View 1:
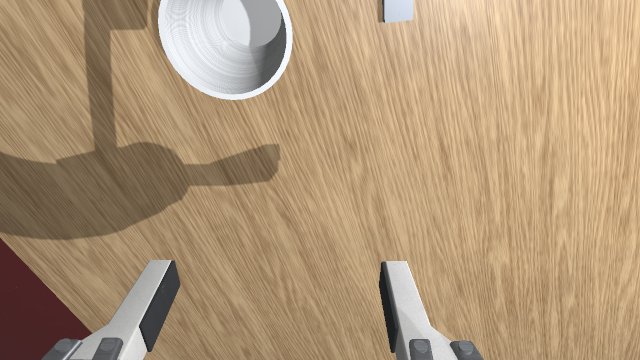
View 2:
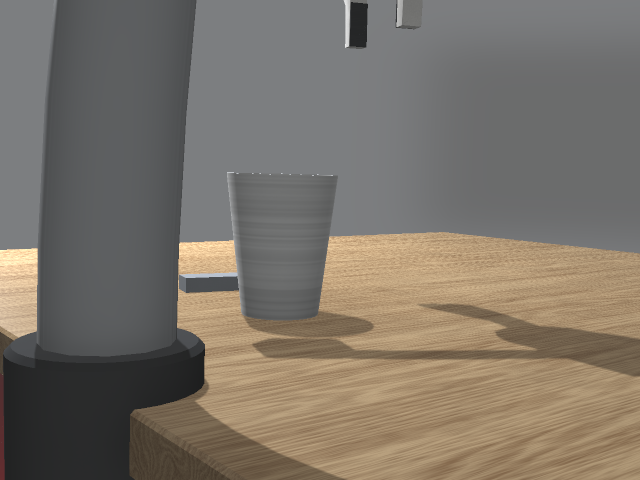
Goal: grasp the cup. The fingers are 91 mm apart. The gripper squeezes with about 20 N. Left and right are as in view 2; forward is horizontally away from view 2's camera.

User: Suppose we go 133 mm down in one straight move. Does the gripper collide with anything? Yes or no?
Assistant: No
